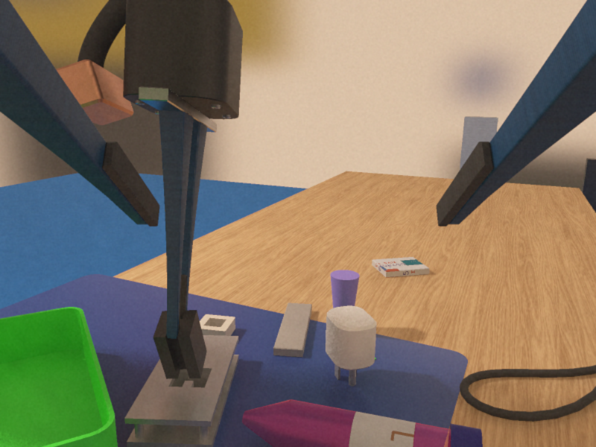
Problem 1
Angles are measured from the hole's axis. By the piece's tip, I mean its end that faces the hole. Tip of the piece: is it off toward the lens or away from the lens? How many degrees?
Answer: Away from the lens, 18.1°

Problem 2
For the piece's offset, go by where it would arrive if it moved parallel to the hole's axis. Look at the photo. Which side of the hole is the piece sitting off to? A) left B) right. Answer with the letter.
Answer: A

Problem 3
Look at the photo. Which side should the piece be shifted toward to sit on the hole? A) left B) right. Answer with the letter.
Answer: B

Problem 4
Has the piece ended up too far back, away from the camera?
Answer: No

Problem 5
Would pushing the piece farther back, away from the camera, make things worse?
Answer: No

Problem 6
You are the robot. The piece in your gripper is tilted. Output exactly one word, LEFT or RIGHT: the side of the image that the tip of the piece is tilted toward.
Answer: RIGHT
